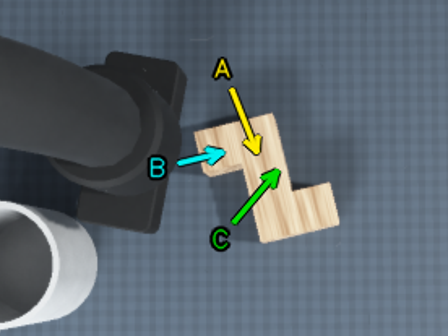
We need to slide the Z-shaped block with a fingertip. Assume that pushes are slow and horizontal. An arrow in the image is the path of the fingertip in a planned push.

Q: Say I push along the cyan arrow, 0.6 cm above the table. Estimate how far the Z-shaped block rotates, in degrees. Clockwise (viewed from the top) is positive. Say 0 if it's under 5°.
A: 16
